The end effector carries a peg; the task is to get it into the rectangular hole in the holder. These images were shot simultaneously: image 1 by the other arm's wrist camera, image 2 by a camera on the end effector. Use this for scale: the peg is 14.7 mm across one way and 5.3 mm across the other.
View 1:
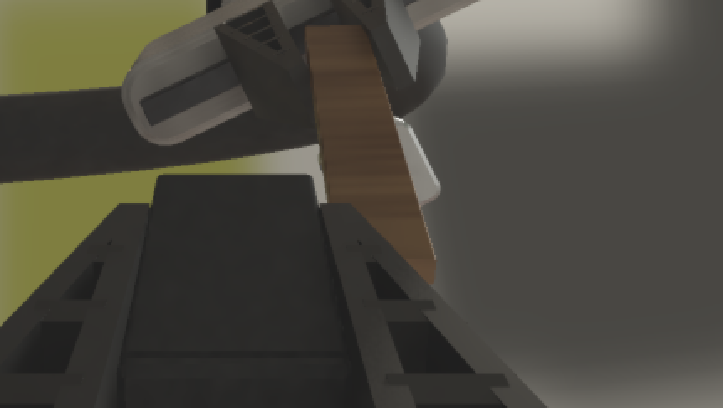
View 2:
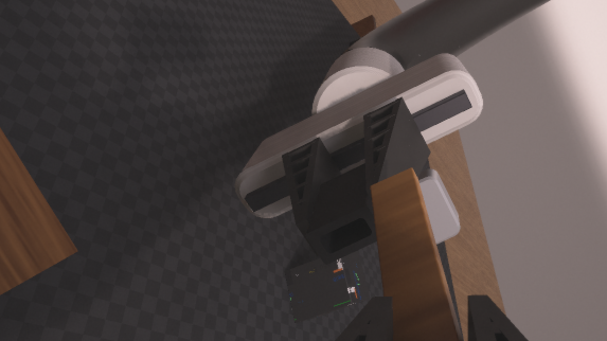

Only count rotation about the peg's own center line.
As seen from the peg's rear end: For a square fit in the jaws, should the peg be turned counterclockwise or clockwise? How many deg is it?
21.7° clockwise
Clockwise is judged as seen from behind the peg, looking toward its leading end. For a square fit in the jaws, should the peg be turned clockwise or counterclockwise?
Clockwise
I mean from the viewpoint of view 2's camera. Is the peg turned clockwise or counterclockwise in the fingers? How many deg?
21.7° counterclockwise
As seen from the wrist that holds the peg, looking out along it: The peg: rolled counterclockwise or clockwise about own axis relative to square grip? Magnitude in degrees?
21.7° counterclockwise
